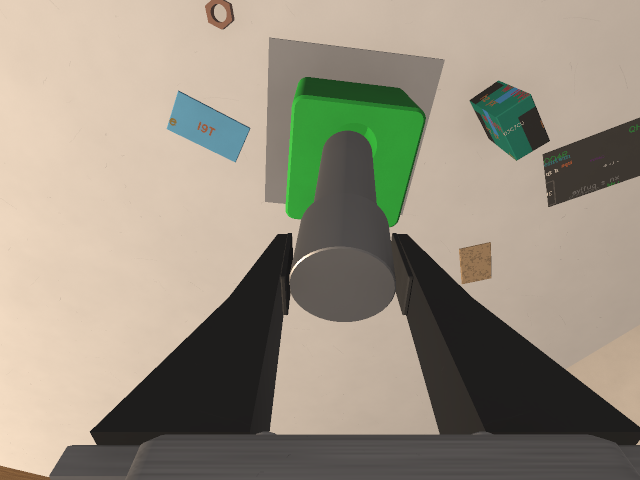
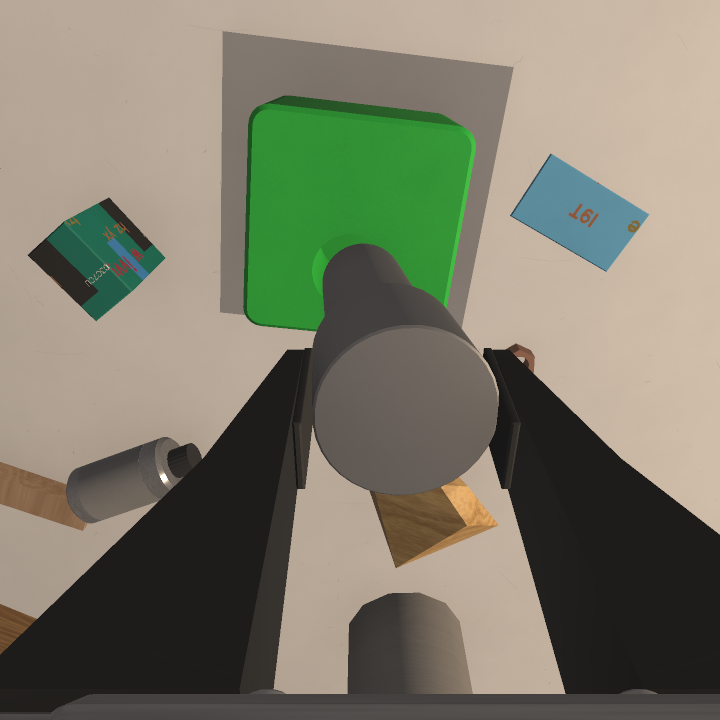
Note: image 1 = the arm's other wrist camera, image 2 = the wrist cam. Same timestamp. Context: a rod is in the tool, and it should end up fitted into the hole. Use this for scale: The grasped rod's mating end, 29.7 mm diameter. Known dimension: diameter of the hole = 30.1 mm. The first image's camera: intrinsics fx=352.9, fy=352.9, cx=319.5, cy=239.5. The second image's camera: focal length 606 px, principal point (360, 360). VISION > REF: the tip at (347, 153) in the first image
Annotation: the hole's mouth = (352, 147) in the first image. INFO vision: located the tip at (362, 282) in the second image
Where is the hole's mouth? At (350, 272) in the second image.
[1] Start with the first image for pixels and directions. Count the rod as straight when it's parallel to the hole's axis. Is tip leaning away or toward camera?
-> toward
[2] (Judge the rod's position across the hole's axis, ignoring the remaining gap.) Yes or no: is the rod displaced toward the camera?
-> Yes
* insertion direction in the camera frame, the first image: [0.00, -0.55, 0.83]
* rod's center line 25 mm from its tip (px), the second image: (368, 300)
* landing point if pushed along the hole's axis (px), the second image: (362, 272)
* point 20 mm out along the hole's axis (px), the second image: (350, 289)
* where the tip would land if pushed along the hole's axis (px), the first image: (345, 146)
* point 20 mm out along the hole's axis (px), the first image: (355, 158)
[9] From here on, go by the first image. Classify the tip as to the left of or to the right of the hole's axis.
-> left
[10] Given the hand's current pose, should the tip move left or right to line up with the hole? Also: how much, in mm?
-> 4 mm right
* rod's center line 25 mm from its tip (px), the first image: (346, 173)
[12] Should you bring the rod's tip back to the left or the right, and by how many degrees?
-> The left, 6°
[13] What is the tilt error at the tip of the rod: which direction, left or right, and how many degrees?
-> Right, 6°
